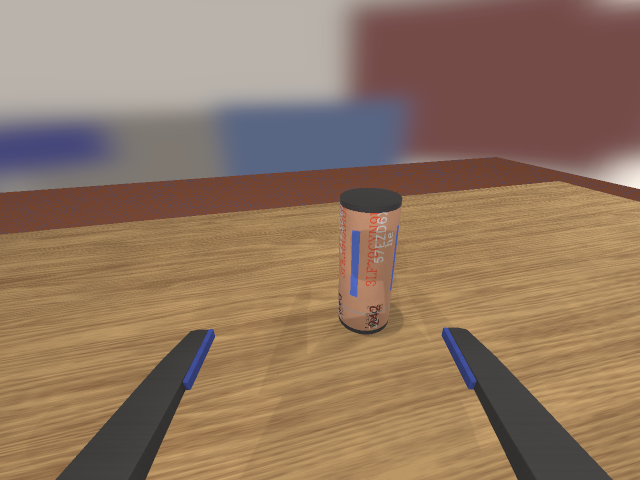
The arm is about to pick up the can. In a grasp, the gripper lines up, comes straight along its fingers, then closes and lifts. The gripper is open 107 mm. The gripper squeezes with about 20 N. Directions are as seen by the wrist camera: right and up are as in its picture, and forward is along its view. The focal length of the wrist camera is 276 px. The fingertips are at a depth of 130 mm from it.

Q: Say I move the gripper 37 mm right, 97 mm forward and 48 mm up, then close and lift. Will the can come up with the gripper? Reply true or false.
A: false
